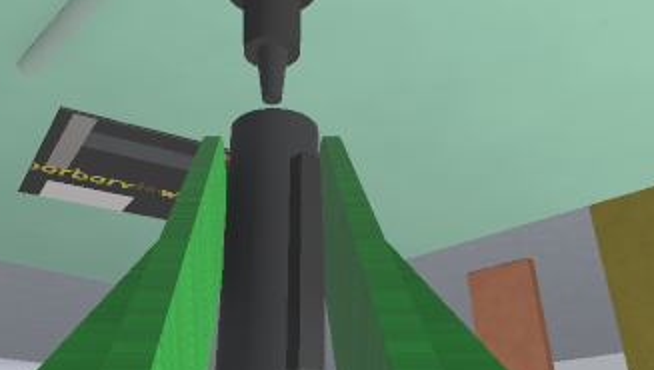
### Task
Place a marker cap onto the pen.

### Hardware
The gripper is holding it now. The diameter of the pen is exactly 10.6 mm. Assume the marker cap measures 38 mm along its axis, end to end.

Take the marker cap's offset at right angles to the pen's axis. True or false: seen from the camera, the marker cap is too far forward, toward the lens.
True
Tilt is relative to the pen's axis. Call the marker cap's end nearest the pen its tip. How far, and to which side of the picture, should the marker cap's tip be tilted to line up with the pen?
2° to the left
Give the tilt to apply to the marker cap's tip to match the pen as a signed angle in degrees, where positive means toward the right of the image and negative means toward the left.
-2°
